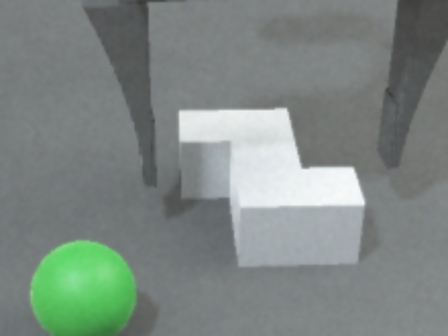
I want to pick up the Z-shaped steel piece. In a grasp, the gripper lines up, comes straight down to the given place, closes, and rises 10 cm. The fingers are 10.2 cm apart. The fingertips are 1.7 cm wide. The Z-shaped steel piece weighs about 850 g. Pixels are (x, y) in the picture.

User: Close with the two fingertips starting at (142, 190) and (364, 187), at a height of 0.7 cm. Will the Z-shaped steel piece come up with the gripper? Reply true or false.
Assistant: true
